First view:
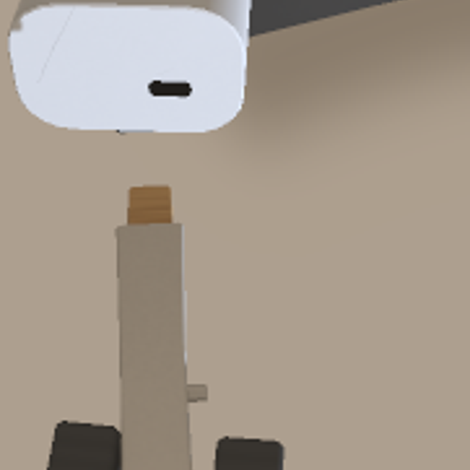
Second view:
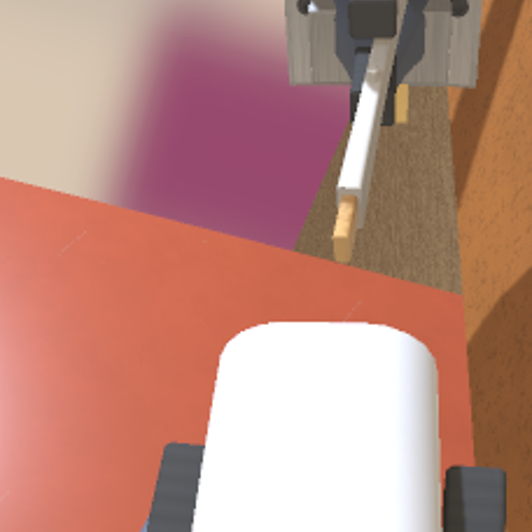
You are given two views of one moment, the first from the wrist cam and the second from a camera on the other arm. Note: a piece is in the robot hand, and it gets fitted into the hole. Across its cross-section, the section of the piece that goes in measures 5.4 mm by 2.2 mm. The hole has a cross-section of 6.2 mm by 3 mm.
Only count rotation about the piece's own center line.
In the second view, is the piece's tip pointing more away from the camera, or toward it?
toward
